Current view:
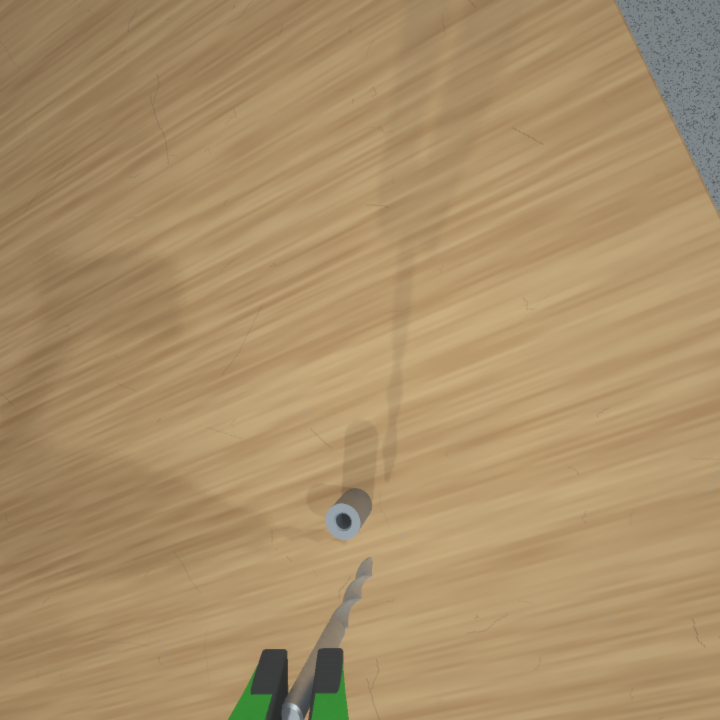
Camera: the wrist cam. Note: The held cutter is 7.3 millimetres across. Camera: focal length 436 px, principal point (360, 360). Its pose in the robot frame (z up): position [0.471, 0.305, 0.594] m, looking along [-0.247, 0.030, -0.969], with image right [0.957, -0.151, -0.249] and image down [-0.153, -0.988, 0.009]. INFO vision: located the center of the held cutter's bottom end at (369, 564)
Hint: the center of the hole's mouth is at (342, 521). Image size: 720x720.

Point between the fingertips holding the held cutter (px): (303, 680)
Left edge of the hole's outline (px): (335, 520)
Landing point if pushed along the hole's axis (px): (369, 563)
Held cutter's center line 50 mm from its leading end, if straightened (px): (337, 627)
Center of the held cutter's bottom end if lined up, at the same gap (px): (342, 521)

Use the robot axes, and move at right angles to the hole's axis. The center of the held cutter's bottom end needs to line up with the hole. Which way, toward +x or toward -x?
-x

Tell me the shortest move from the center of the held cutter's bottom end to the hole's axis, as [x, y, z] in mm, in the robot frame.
[-10.1, 20.7, 0.0]

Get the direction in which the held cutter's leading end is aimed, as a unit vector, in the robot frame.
[0.03, 0.03, -1.00]

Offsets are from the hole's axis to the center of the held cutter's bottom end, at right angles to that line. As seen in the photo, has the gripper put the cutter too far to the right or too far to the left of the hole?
It has put it too far to the right.

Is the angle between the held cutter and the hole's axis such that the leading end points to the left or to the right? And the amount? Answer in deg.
Right, 1°

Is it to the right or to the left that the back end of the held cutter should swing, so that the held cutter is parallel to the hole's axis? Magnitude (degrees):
Right, 1°

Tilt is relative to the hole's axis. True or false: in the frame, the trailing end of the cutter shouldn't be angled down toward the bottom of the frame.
True

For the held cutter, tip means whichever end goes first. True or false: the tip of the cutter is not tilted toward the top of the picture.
False

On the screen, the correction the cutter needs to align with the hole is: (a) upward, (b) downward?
(a) upward
